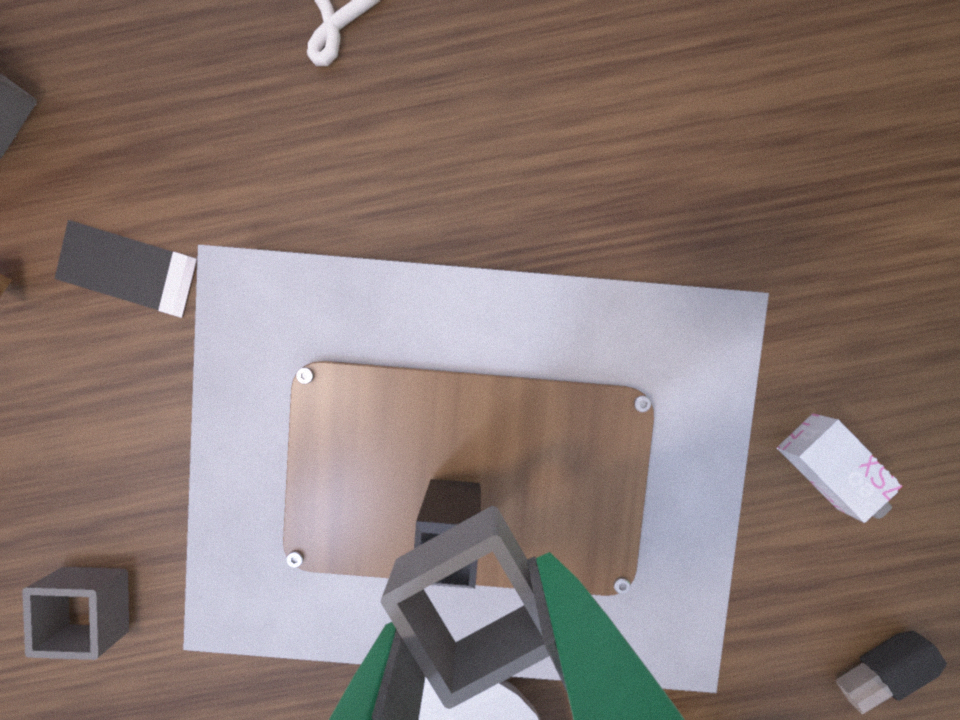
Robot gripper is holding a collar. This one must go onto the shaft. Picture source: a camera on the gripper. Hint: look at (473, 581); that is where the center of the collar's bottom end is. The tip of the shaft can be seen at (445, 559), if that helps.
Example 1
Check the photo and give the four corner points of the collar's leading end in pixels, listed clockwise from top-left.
(392, 559), (495, 503), (552, 602), (451, 656)
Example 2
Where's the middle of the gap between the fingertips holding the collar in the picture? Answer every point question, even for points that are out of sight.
(477, 606)
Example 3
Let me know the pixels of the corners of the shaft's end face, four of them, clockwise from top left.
(421, 532), (472, 536), (468, 585), (417, 581)
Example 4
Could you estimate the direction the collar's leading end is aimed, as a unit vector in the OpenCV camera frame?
[0.00, -0.07, 1.00]
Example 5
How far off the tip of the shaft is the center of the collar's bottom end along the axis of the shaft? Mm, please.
7.9 mm
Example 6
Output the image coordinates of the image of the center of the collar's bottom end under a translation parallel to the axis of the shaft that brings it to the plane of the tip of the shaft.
(473, 563)
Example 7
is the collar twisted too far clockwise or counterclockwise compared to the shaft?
counterclockwise
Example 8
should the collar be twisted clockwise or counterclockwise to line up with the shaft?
clockwise
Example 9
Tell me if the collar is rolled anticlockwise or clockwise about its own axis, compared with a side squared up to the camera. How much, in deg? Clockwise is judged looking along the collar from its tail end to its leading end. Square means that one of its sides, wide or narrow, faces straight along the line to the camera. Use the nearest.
anticlockwise, 31°
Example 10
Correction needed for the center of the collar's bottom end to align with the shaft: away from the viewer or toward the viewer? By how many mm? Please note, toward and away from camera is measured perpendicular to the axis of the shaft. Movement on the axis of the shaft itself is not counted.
toward, 0.5 mm
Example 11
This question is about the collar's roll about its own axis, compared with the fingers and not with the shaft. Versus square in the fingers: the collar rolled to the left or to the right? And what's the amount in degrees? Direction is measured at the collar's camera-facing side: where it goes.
left, 5°
